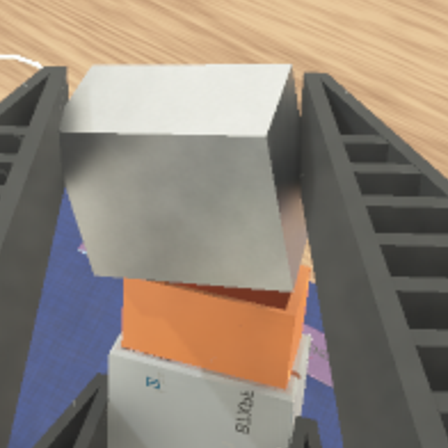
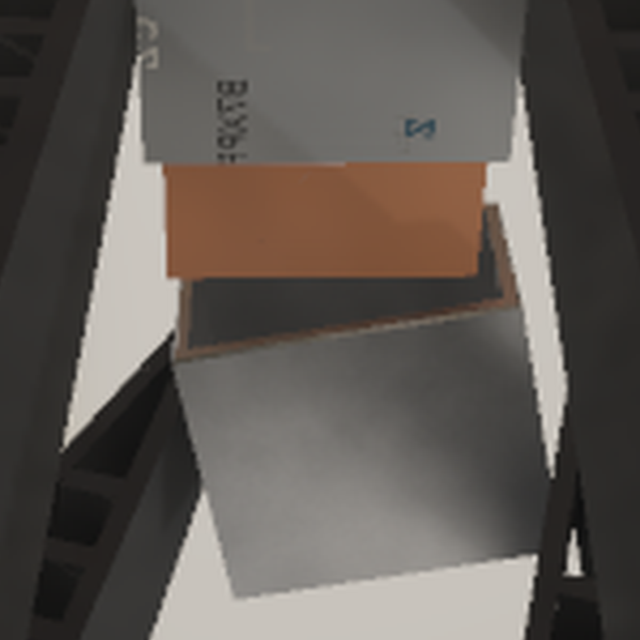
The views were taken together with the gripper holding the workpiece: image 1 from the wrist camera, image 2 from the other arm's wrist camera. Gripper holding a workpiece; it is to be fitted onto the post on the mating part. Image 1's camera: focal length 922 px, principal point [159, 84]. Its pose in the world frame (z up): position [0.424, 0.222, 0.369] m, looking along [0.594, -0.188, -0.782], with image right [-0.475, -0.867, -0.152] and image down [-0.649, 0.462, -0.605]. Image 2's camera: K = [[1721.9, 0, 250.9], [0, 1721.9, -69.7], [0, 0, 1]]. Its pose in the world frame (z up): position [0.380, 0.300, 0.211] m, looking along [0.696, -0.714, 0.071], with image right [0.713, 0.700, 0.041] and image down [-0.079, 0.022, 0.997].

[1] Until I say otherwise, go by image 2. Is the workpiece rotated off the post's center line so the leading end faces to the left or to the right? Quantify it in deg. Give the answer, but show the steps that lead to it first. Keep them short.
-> Leading end at [341, 277]
20 mm back along its center line: [380, 462]
If it were straight, that would be at [335, 434]
The difference has a component of 45.5 px to the right
At about 11.08 px/mm, that's 45.5 / 11.08 = 4.1 mm
Its tail end leans asin(4.1 / 20) = 12° that way, so its leading end points to the left
=> left, 12°
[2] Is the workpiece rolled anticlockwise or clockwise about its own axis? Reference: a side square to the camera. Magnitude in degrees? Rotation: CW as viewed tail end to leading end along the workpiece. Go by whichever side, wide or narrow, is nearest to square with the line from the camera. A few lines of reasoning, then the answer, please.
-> Across its leading end, its midline runs from [175, 304] to [509, 249]
Square to the camera, that would run from [175, 311] to [507, 242]
So it's rolled about 4° anticlockwise
=> anticlockwise, 4°
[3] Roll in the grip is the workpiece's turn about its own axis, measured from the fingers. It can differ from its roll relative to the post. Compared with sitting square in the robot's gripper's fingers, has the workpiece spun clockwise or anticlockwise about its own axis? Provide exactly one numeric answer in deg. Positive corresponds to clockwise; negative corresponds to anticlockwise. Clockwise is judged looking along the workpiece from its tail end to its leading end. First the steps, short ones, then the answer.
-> Across its leading end, its midline runs from [175, 304] to [509, 249]
Square in the fingers, that would run from [183, 276] to [509, 277]
So it's rolled about 16° clockwise
=> +16
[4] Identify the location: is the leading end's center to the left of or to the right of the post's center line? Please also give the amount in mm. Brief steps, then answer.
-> Leading end at [341, 277], post at [318, 224]
Gap along the axis ≈ 4.9 mm
Pushed straight on, it lands at [343, 235]
Its miss has a component of 24.8 px to the right
Scale that way ≈ 11.96 px/mm
Offset = 24.8 / 11.96 = 2.1 mm
=> right, 2.1 mm
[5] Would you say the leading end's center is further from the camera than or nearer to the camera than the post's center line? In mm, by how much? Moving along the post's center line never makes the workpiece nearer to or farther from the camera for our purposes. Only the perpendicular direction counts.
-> nearer, 1.2 mm
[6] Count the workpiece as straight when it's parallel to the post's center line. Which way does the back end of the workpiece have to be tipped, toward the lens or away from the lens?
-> Away from the lens
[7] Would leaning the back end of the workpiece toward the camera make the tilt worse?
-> Yes
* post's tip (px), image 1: [218, 271]
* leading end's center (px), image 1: [205, 245]
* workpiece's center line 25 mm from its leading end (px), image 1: [171, 101]
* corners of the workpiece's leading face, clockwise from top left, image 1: [131, 204], [314, 213], [293, 293], [94, 277]
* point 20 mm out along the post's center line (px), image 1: [228, 151]
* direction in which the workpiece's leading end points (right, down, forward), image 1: [0.20, 0.83, 0.51]
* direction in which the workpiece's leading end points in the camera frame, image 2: [-0.19, -0.90, -0.38]
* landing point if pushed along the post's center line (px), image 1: [203, 273]
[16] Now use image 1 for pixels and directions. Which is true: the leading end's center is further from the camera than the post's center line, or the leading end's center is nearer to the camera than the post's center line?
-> nearer
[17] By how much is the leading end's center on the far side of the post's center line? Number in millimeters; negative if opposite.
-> -0.8
